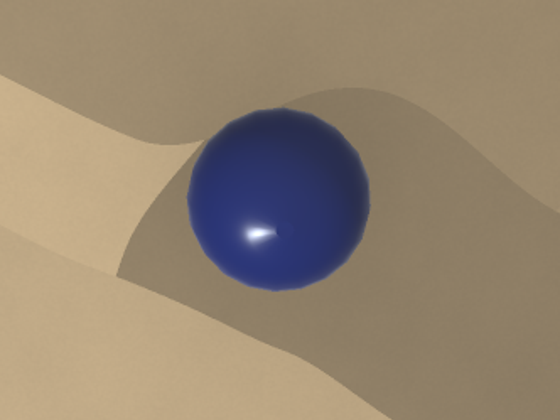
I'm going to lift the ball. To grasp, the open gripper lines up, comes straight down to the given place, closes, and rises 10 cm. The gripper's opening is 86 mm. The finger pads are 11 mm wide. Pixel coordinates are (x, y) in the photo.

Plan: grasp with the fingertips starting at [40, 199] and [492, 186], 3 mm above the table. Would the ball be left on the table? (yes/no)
no
